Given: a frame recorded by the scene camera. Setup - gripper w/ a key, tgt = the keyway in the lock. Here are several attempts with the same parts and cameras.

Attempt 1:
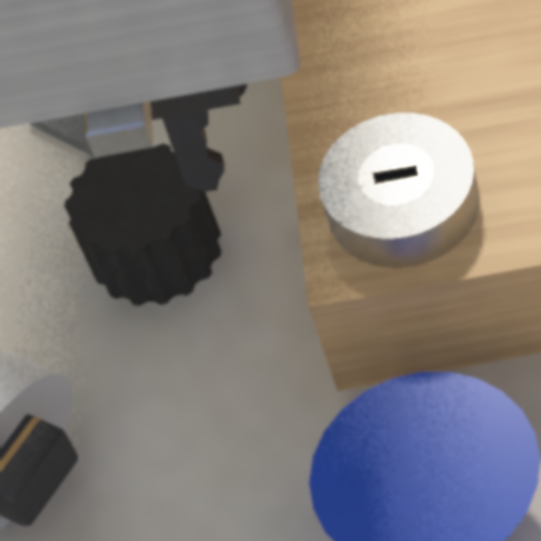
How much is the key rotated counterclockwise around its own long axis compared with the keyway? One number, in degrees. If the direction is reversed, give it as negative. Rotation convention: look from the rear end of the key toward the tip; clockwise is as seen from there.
-3

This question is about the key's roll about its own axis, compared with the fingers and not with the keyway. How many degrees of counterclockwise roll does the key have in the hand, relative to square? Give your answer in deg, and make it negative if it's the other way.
-3

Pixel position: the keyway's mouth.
(395, 174)

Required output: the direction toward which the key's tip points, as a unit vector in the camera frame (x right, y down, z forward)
[0.03, 0.58, 0.81]

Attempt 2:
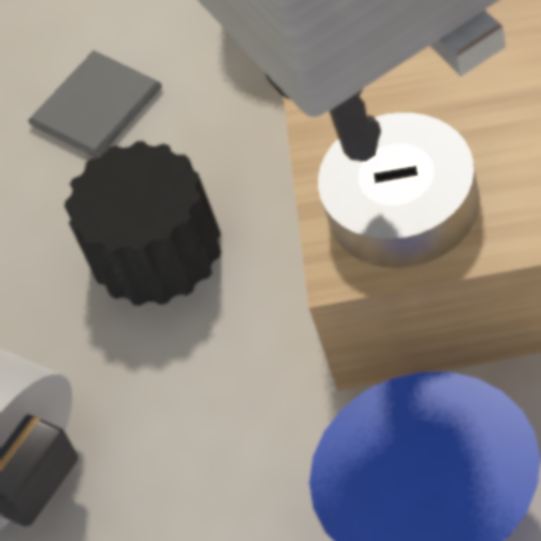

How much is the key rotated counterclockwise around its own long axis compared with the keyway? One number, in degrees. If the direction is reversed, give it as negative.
27

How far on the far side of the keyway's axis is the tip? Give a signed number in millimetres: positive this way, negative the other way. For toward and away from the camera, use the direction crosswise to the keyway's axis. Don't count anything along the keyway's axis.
-2

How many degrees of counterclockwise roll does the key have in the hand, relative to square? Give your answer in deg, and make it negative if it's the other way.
-2

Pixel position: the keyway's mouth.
(395, 174)

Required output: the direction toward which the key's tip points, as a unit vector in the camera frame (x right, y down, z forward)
[0.08, 0.59, 0.80]

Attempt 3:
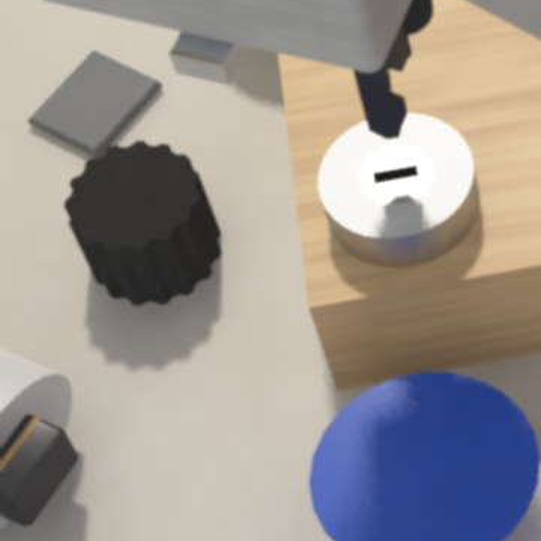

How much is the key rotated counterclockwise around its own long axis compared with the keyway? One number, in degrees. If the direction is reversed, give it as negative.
-1

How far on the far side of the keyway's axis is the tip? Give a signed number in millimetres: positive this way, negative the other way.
2

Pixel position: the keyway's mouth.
(395, 174)

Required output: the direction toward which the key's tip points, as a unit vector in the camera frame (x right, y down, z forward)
[0.08, 0.68, 0.73]

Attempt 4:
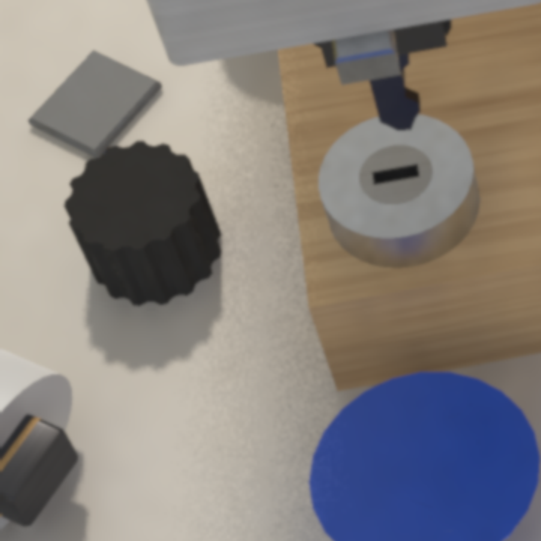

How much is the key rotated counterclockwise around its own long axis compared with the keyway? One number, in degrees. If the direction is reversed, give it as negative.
-7

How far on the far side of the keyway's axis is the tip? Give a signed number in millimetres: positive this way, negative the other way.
-2

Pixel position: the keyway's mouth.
(395, 174)

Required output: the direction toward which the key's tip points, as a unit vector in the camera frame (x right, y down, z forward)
[0.03, 0.55, 0.83]

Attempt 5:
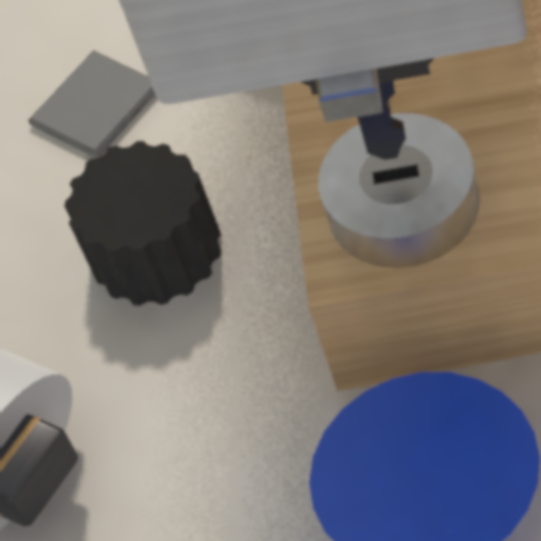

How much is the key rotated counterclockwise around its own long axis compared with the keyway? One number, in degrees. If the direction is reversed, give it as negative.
0

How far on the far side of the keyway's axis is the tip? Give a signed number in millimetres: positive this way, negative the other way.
0

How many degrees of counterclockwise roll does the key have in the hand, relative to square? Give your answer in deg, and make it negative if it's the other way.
0

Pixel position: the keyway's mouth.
(395, 174)

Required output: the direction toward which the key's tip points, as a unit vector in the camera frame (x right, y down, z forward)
[0.03, 0.55, 0.83]

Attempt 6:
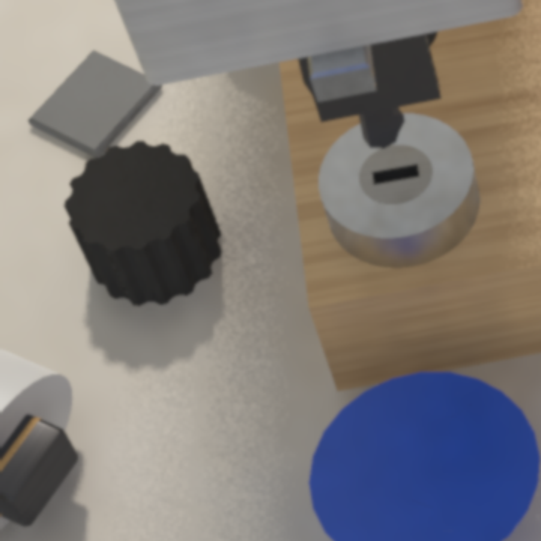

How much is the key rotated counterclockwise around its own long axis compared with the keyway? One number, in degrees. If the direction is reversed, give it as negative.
24

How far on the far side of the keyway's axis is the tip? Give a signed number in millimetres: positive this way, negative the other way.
0

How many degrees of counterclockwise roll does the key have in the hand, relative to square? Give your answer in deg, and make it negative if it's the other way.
24

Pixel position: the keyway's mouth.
(395, 174)

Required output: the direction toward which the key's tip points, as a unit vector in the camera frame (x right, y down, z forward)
[-0.04, 0.44, 0.90]

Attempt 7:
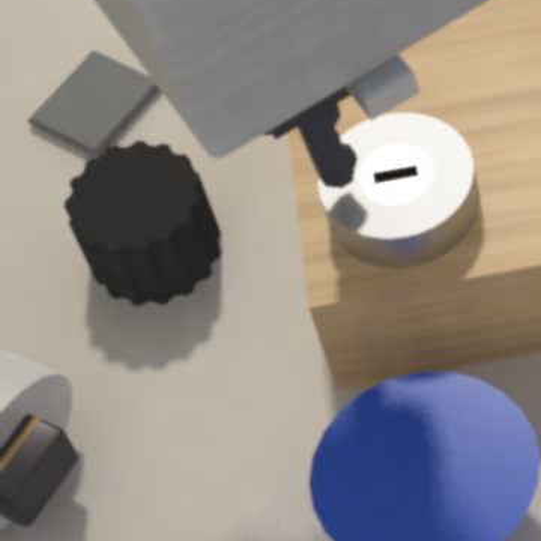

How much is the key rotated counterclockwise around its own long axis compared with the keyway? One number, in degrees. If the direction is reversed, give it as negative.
24

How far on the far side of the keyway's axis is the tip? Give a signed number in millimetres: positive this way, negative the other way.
0

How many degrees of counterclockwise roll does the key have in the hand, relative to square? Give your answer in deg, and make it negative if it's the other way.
0

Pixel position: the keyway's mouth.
(395, 174)

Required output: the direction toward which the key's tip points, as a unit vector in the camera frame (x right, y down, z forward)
[0.09, 0.53, 0.84]

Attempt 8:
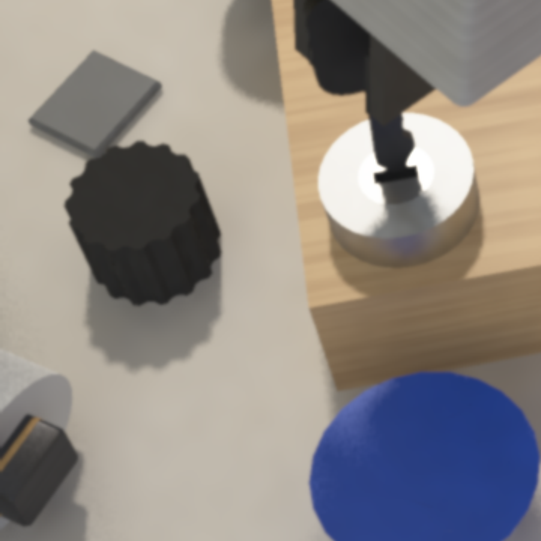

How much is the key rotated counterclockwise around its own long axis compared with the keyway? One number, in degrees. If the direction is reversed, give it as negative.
8

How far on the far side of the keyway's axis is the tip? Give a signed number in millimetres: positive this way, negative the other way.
1

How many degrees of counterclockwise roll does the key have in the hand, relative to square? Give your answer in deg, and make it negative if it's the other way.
-29

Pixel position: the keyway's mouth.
(395, 174)

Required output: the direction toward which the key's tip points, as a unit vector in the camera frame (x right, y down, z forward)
[-0.03, 0.61, 0.79]
